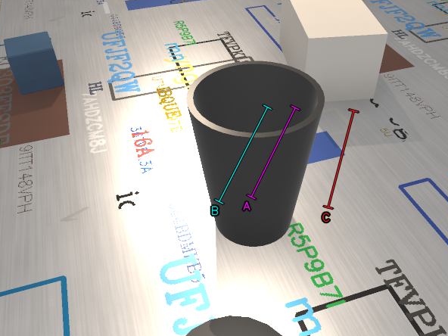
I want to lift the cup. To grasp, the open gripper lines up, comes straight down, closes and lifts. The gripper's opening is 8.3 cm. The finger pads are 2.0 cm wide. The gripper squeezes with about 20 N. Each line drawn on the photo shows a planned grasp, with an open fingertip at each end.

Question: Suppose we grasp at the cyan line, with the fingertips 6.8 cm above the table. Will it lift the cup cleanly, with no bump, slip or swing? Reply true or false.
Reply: false
